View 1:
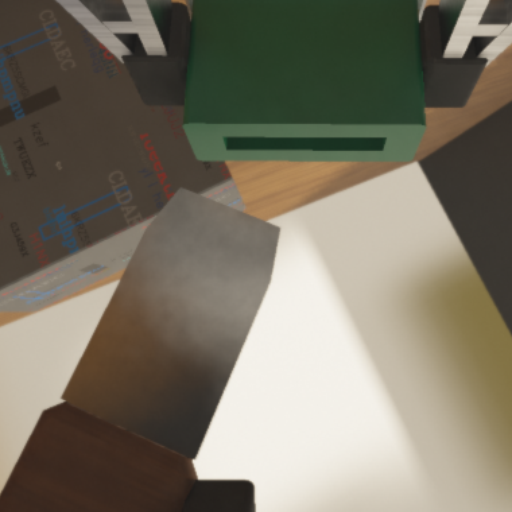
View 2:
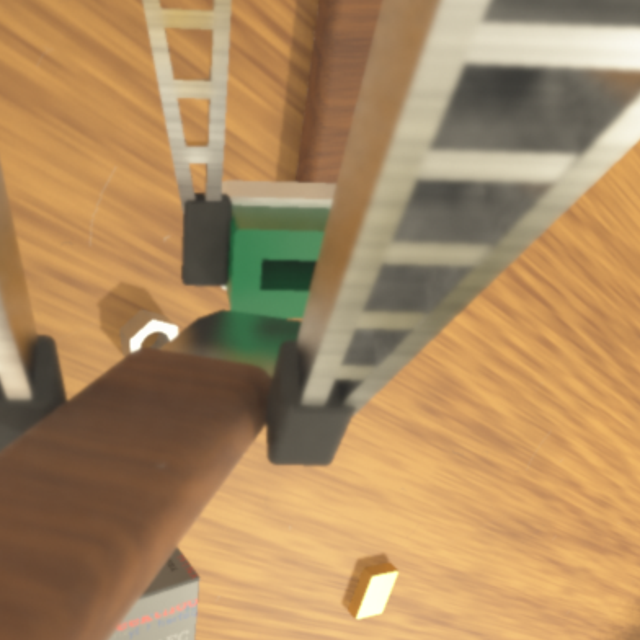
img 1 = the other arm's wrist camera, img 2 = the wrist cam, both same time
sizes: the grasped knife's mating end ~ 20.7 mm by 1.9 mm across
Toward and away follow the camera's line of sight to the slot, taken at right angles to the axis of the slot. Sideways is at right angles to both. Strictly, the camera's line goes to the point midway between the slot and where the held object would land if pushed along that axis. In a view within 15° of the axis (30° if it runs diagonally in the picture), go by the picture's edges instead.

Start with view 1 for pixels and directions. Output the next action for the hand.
Tilt the grasped knife's tail end 21.8° right, pivoting on its tip. Shift the grasped knife 11.2 mm right and 6.2 mm toward the camera. Then guide it straight in.

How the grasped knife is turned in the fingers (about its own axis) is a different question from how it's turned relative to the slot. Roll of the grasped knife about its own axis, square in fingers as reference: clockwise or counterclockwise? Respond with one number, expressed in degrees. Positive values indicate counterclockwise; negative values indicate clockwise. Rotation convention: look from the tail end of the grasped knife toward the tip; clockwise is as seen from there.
-0.1
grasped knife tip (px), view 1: [230, 207]
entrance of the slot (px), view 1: [304, 144]
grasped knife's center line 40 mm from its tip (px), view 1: [106, 475]
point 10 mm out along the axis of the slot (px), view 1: [304, 207]
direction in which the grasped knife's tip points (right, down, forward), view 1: [0.37, -0.85, 0.38]
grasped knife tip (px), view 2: [267, 318]
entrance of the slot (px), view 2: [326, 276]
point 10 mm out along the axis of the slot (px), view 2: [335, 292]
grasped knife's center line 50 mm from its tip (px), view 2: [160, 425]
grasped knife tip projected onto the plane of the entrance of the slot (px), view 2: [262, 303]
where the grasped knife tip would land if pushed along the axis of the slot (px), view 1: [233, 155]
